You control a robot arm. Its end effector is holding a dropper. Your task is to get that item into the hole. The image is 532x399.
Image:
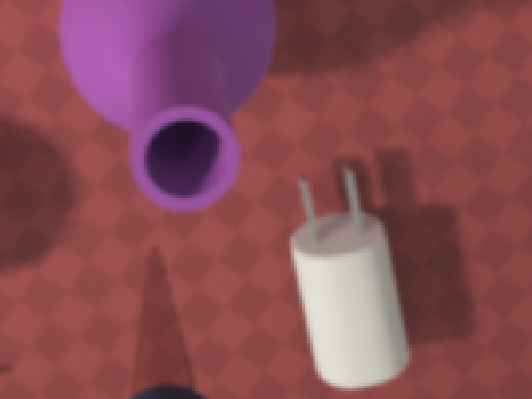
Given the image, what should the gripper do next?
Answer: Shift the dropper 6.8 mm right. Then slide it straight in.
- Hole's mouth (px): (185, 158)
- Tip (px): (154, 252)
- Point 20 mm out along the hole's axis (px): (192, 210)
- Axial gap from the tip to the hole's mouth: 31.6 mm
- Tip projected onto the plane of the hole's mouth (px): (149, 164)
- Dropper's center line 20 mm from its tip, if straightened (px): (158, 326)
